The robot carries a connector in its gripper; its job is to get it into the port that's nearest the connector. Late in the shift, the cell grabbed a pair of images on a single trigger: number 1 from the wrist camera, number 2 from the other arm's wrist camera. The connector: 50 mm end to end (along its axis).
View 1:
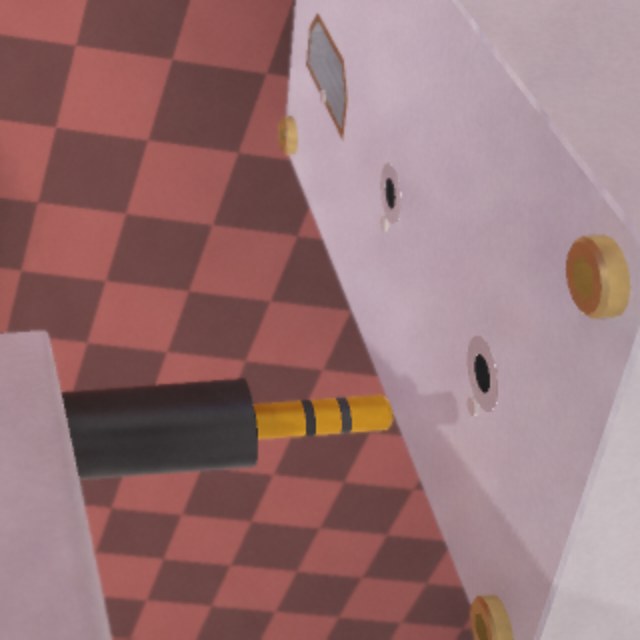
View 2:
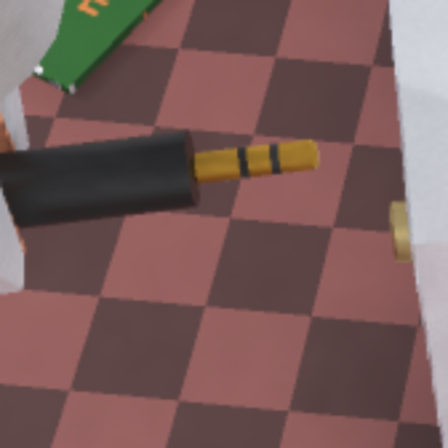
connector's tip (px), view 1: [389, 411]
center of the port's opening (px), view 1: [482, 373]
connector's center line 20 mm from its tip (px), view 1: [188, 426]
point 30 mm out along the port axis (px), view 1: [186, 393]
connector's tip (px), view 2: [317, 153]
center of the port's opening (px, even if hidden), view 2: [408, 149]
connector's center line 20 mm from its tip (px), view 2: [138, 175]
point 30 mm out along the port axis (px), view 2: [144, 178]
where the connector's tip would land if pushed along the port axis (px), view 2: [407, 143]
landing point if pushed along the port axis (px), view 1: [490, 405]
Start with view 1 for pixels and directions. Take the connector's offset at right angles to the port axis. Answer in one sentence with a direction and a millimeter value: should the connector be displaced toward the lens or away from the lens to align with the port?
It should be displaced 0.9 mm away from the lens.
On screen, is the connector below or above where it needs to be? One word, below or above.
below
